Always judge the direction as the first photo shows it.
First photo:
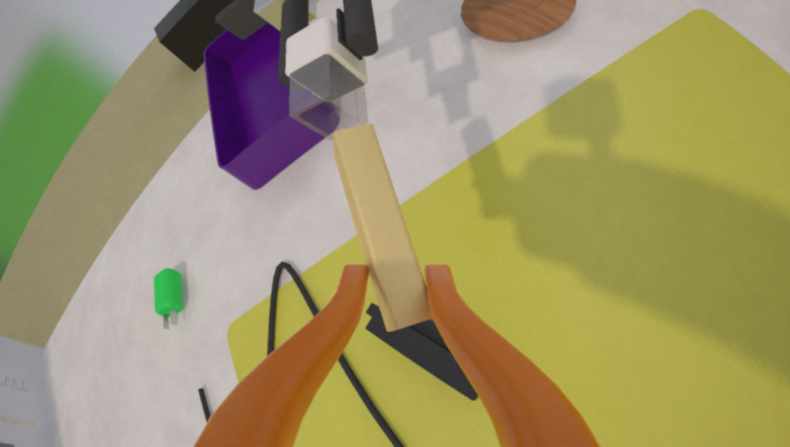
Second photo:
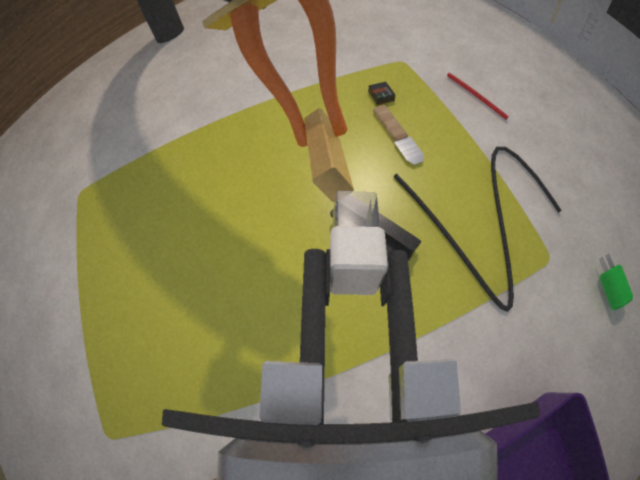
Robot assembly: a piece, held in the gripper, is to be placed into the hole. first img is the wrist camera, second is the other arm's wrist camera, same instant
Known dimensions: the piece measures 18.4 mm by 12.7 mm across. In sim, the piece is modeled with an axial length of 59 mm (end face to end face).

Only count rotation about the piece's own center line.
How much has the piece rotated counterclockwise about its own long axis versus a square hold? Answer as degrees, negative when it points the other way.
-7
